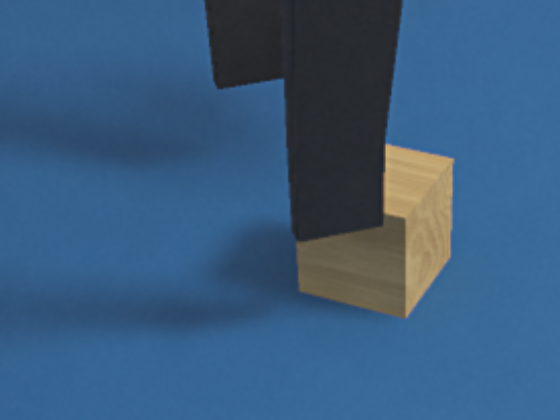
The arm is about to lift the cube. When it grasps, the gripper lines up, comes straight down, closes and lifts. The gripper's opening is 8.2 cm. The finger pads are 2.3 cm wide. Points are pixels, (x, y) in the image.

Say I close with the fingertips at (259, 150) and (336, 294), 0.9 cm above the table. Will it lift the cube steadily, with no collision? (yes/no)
no
